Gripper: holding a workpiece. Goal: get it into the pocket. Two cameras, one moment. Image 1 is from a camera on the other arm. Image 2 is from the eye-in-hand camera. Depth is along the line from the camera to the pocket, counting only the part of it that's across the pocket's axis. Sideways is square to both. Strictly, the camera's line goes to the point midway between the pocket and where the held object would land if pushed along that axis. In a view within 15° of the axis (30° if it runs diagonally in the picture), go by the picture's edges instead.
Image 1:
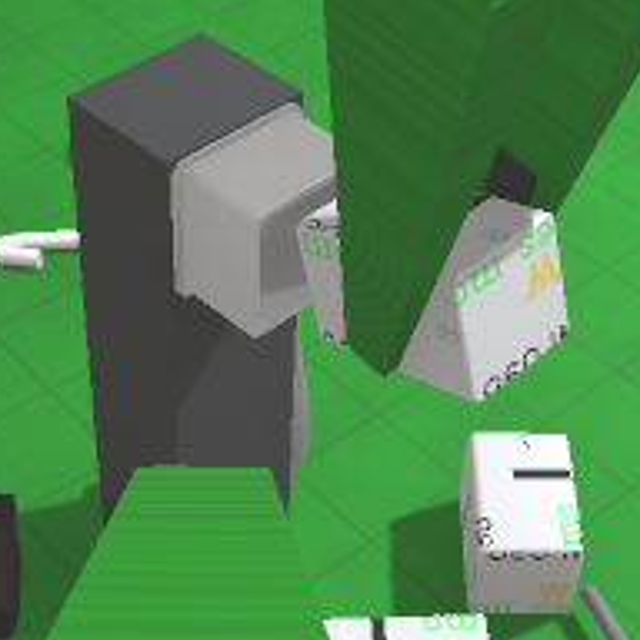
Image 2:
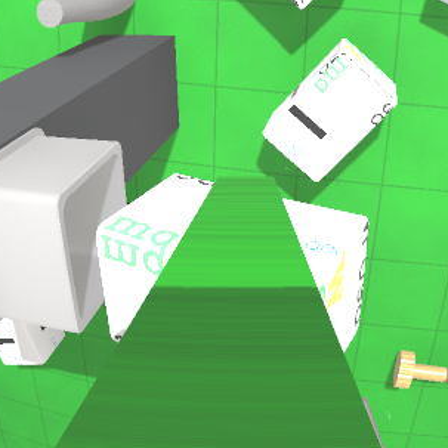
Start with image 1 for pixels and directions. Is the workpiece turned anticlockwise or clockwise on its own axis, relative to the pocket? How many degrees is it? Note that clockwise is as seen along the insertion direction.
anticlockwise, 2 degrees
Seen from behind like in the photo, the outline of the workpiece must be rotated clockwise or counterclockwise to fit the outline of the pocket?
clockwise
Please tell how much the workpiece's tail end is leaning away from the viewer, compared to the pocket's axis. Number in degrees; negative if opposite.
-13
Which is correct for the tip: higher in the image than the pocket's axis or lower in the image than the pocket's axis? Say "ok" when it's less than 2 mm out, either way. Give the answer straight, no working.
higher
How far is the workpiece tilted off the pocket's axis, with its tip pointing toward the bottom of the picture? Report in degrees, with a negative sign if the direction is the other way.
+10
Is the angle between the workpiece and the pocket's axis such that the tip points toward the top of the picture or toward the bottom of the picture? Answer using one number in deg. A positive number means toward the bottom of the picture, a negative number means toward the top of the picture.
+10
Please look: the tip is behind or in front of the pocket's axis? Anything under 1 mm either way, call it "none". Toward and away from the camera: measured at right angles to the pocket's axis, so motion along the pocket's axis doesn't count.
in front
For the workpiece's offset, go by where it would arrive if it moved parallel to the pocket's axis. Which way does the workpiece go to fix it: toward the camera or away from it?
Away from the camera, 5.2 mm.
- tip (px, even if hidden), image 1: (357, 252)
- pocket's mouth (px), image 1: (310, 247)
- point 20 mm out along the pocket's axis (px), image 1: (375, 290)
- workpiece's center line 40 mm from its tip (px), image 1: (493, 301)
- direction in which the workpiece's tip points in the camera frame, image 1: [-0.61, -0.22, 0.76]
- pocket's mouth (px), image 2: (99, 234)
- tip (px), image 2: (144, 255)
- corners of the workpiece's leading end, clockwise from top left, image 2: (94, 228), (177, 172), (184, 276), (111, 341)
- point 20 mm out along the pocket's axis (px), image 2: (179, 243)
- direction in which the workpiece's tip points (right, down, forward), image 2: [-0.88, -0.14, 0.46]
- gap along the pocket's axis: 14.0 mm
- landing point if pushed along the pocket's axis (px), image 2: (87, 248)
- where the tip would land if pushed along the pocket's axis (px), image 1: (311, 223)
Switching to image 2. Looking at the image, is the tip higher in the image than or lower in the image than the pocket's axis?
lower
